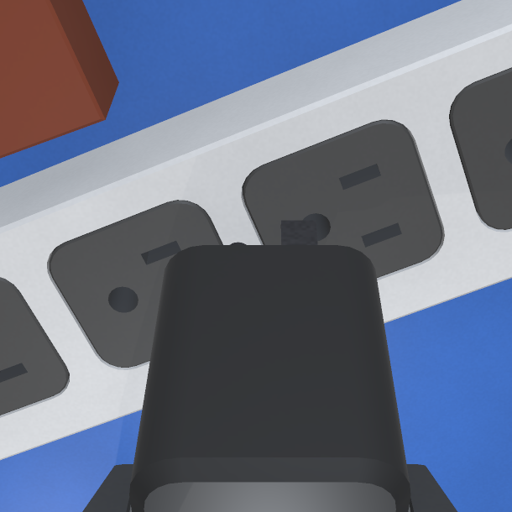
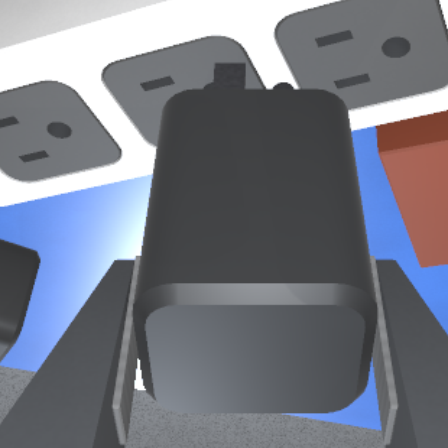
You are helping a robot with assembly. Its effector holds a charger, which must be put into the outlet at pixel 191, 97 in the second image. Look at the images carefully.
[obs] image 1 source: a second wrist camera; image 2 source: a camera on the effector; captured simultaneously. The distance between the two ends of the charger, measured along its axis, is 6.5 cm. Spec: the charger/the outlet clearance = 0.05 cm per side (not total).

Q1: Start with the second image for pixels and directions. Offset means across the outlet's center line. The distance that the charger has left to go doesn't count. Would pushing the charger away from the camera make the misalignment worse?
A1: No
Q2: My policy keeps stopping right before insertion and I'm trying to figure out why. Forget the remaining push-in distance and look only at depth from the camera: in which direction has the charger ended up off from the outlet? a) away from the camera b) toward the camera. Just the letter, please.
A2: b
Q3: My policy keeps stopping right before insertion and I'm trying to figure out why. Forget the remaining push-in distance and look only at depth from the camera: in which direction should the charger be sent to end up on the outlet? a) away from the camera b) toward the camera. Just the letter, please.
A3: a
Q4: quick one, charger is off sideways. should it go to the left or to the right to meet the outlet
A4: to the left
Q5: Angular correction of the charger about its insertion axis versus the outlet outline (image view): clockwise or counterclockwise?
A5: counterclockwise
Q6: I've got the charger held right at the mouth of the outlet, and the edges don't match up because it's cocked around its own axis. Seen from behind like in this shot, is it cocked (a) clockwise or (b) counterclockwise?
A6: a
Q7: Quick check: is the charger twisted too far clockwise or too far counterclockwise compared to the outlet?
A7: clockwise
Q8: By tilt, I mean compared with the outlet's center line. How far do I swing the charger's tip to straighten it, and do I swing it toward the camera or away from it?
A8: 9°, toward the camera
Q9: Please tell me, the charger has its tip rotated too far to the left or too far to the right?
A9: Too far to the left.
